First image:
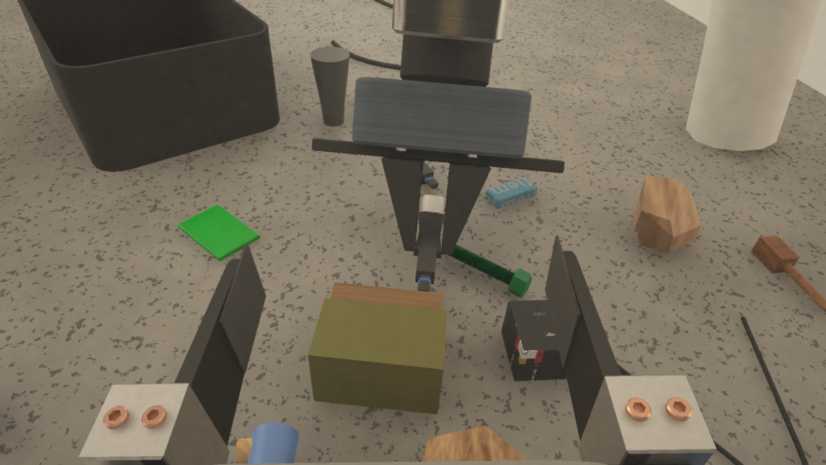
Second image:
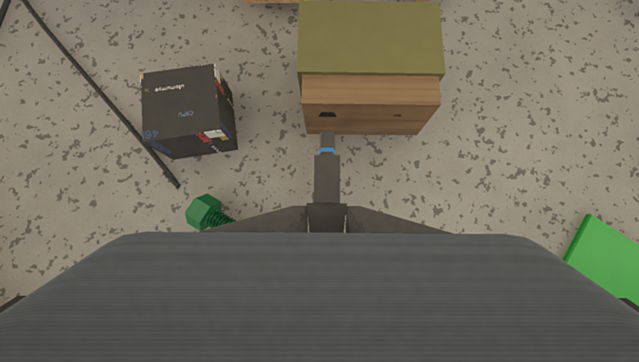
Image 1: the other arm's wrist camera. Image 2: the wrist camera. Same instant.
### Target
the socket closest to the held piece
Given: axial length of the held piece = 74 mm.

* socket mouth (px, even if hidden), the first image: (422, 304)
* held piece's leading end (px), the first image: (423, 292)
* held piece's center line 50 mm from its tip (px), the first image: (430, 226)
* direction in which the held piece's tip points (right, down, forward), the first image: [-0.09, 0.64, -0.76]
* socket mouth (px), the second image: (327, 114)
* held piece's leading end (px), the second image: (327, 132)
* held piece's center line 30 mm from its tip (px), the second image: (326, 211)
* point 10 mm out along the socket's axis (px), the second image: (327, 138)
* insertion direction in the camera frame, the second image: [0.01, -0.98, 0.22]
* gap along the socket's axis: 7.6 mm
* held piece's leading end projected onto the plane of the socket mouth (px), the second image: (327, 114)
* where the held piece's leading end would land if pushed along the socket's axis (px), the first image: (422, 304)
